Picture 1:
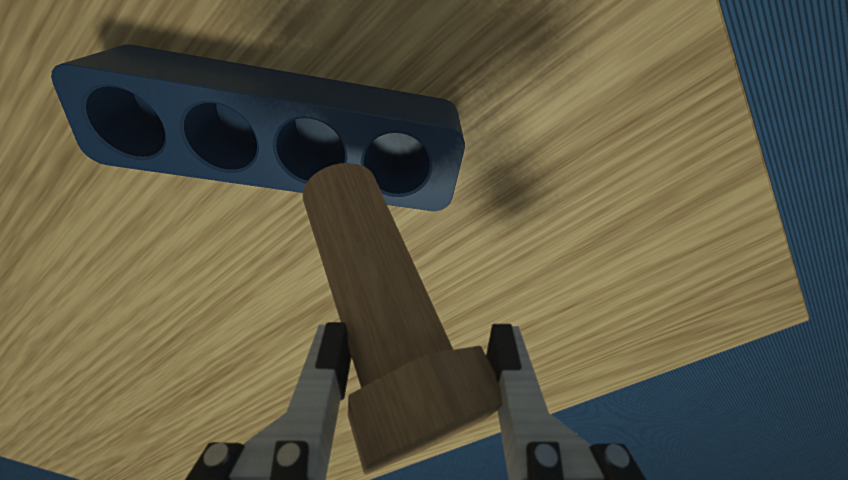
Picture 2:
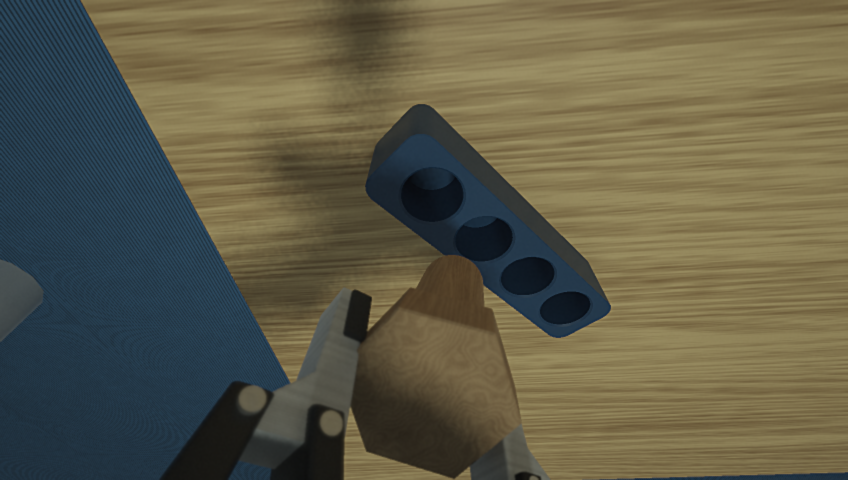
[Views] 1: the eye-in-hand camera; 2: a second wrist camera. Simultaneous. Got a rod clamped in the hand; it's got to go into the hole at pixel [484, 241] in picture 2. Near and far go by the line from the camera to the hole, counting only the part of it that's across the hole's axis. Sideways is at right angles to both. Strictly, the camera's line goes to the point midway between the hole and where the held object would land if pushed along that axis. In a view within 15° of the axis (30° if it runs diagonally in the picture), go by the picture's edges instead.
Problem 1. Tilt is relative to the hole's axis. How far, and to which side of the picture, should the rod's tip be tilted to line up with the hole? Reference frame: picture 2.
3° to the left
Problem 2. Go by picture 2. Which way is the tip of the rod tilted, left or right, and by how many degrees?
Right, 3 degrees
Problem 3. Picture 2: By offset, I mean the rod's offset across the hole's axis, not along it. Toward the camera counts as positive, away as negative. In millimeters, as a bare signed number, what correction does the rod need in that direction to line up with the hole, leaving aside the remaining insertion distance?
-13.4
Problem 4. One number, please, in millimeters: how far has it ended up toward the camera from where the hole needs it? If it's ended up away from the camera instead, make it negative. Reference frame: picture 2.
+13.4 mm
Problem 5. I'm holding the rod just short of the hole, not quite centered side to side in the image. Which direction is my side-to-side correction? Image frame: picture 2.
Rightward.
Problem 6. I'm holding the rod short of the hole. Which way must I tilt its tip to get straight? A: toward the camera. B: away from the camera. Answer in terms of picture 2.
A
